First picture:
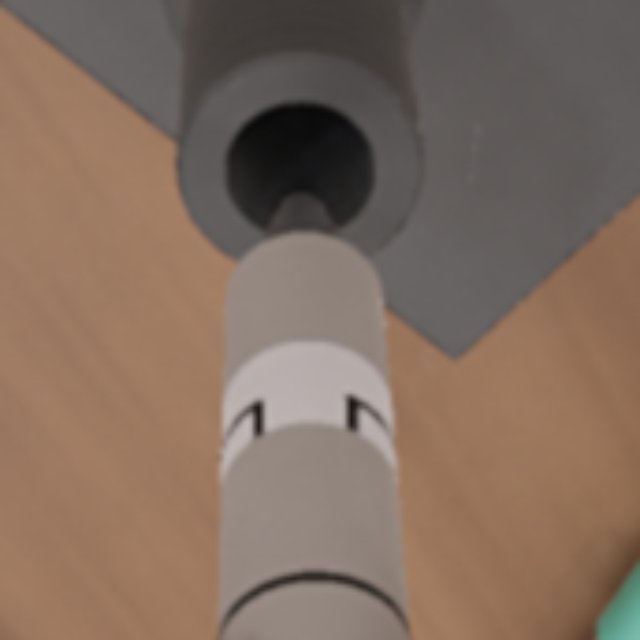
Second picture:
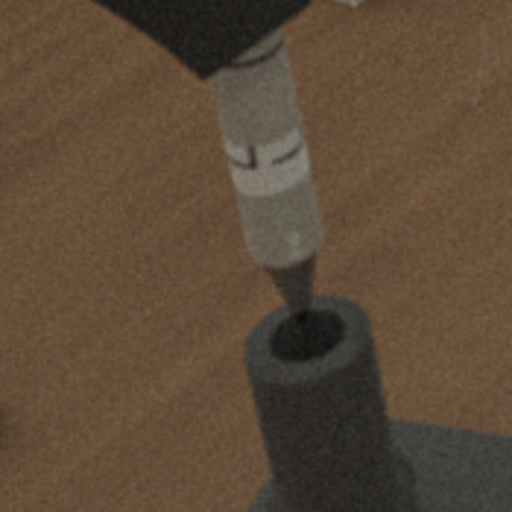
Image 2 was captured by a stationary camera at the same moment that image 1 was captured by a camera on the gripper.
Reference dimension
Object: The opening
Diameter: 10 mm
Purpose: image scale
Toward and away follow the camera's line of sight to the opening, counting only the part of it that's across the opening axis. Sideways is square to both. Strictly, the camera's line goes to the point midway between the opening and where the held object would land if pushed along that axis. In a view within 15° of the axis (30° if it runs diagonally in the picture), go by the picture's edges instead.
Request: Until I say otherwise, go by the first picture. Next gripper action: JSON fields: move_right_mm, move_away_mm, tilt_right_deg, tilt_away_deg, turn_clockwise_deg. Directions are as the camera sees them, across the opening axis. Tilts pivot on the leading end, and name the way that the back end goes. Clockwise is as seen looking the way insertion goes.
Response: {"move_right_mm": 0.0, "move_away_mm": 0.0, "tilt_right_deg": 0, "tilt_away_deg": 0, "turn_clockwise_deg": 0}
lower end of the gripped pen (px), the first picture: [300, 185]
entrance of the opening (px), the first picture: [300, 172]
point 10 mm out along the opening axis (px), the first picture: [303, 251]
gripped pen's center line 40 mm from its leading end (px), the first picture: [312, 578]
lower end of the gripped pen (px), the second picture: [304, 325]
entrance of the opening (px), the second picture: [306, 335]
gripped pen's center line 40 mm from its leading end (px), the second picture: [251, 79]
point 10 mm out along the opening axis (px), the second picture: [294, 277]
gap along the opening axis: 1.8 mm
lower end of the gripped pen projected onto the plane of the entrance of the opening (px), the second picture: [306, 335]
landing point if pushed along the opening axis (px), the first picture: [300, 172]
